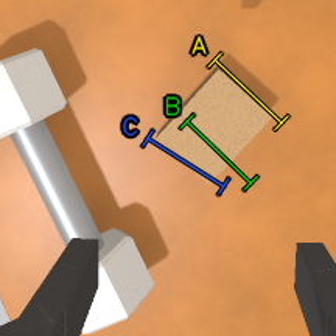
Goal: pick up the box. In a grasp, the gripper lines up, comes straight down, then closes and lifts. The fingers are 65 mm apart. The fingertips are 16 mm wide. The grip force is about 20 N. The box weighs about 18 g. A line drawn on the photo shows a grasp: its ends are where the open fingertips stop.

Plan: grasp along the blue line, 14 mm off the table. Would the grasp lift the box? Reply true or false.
true
